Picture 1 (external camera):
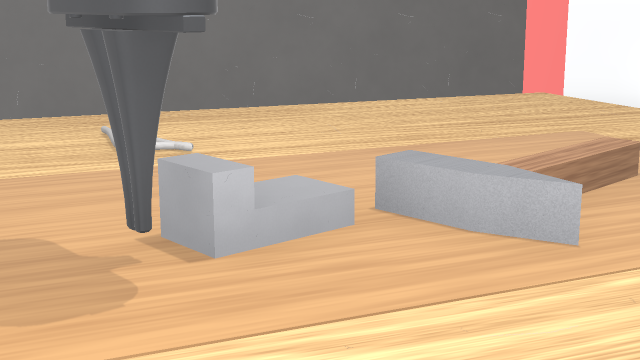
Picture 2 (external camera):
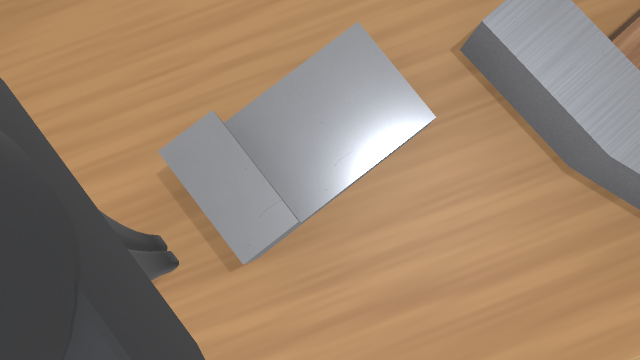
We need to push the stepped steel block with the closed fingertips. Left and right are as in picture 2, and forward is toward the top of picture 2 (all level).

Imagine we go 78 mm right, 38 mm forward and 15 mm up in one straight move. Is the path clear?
No.
